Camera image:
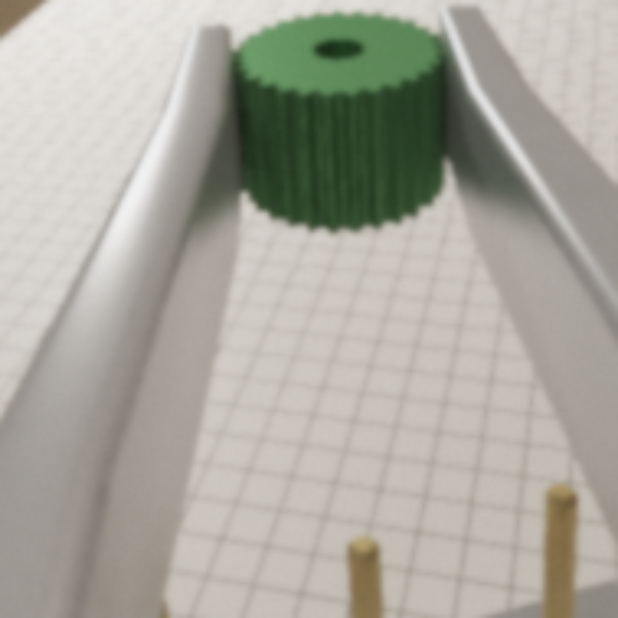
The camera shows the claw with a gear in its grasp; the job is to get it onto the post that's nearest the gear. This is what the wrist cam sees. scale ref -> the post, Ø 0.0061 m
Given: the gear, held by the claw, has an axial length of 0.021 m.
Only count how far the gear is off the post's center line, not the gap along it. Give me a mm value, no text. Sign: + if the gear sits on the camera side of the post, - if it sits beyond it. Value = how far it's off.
-1
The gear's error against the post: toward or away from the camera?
Away
